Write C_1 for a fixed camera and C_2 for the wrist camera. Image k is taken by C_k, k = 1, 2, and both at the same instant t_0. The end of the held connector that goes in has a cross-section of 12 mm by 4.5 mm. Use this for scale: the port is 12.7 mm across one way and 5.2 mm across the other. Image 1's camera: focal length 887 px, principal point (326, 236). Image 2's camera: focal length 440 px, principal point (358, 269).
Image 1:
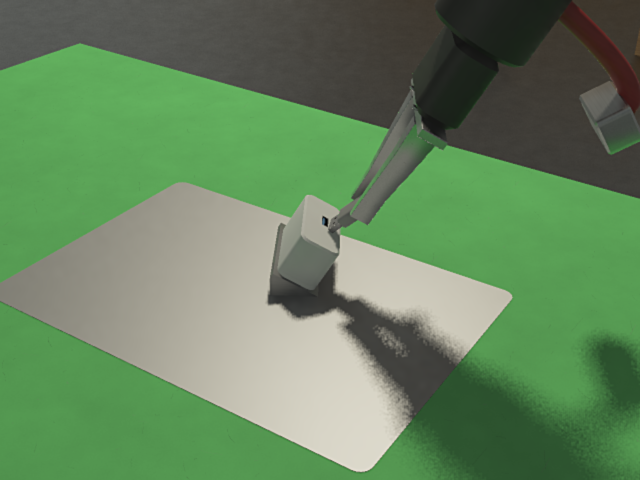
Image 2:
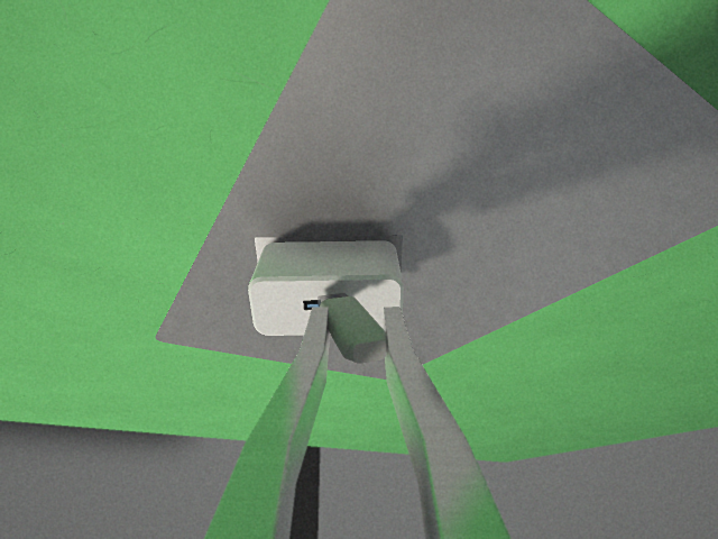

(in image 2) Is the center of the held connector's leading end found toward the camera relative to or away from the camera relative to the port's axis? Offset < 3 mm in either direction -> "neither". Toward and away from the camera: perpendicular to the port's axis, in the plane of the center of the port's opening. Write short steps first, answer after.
Image 2: tip at (331, 299), port at (318, 305)
Image 1: tip at (331, 226), port at (325, 221)
Let g be the gap along the axis, d the offset away from image 2's camera, and s the offset to the right in image 2
s ≈ 5.6 mm
In image 2 it looks -3.0 mm out along the axis: 0.56 g + 0.83 d - 0.02 s = -3.0
In image 1 it looks -0.2 mm out along the axis: 0.9 g - 0.06 d - 0.44 s = -0.2
Solving: g = 2.2 mm, d = -5.0 mm
Answer: toward

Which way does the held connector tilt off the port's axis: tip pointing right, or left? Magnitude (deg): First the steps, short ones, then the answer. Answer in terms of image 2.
Tip at (331, 299)
50 mm back along its center line: (367, 348)
If it were straight, that would be at (325, 383)
The difference has a component of 37.2 px right
At about 3.13 px/mm, that's 37.2 / 3.13 = 11.9 mm
Its back end leans asin(11.9 / 50) = 14° that way, so its tip points left
Answer: left, 14 deg

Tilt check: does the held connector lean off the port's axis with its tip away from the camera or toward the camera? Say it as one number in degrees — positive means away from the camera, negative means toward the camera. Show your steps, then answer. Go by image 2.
Tip at (331, 299)
50 mm back along its center line: (367, 348)
If it were straight, that would be at (325, 383)
The difference has a component of 32.0 px toward the camera
At about 2.42 px/mm, that's 32.0 / 2.42 = 13.2 mm
Its back end leans asin(13.2 / 50) = 15° that way, so its tip points away from the camera
Answer: 15

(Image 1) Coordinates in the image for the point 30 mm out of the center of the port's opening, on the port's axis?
(347, 189)

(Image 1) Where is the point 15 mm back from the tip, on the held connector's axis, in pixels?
(345, 216)

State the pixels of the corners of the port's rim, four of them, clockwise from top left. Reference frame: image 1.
(322, 215), (328, 218), (328, 227), (321, 224)

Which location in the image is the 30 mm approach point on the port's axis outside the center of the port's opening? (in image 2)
(312, 350)

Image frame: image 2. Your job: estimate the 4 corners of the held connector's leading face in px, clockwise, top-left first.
(317, 295), (345, 292), (345, 302), (318, 306)

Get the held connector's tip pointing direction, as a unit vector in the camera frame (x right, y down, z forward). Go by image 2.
[-0.28, -0.25, 0.93]

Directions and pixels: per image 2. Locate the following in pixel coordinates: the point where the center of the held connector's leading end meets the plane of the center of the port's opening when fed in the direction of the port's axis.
(332, 296)

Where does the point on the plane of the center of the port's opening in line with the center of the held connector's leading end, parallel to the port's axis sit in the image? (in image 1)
(330, 228)

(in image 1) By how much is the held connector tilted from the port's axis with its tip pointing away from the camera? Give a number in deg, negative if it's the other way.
12

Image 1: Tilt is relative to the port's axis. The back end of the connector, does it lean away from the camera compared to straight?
No
